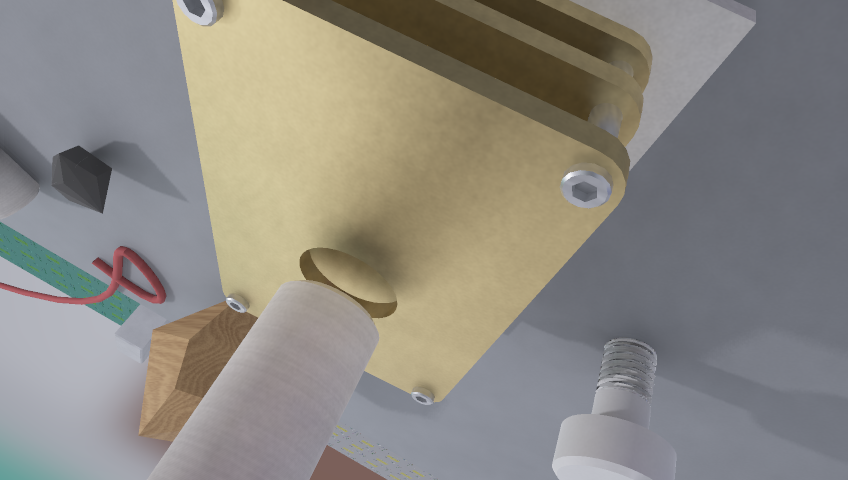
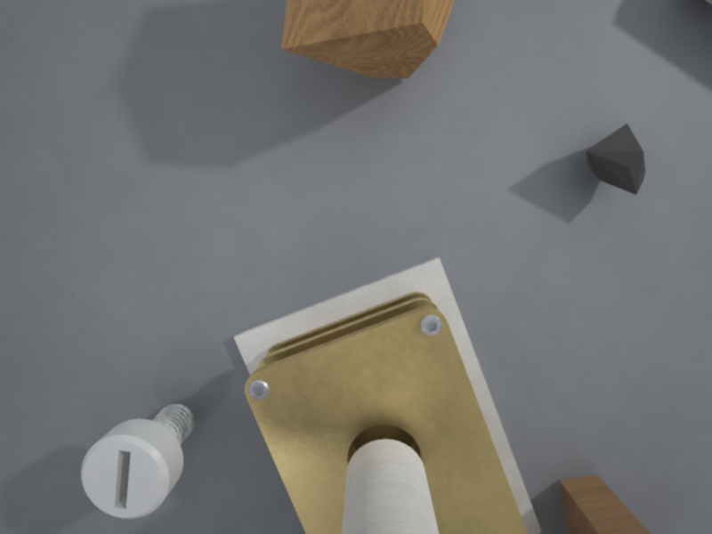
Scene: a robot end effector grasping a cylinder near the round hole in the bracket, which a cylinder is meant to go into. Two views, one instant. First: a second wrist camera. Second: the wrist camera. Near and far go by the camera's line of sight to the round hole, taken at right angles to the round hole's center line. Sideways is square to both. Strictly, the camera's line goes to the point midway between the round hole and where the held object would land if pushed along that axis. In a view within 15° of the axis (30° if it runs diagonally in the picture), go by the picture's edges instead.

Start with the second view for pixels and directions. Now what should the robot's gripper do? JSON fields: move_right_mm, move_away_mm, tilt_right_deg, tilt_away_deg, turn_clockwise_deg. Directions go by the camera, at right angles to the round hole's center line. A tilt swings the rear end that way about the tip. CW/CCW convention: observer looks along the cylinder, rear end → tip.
{"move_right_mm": 0.0, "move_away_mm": 0.0, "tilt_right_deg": 0, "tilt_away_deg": 0, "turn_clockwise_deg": 0}
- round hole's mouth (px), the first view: (347, 285)
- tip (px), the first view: (331, 311)
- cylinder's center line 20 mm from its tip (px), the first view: (284, 390)
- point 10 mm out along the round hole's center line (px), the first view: (326, 319)
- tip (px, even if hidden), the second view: (385, 473)
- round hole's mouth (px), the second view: (384, 460)
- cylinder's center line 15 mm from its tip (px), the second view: (387, 503)
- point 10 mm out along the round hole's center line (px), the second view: (385, 477)
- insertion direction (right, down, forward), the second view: [0.03, -0.12, 0.99]
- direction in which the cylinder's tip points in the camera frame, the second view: [0.04, -0.12, 0.99]
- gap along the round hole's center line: 7.7 mm
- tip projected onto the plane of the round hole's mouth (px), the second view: (384, 460)
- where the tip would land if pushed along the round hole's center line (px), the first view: (347, 284)
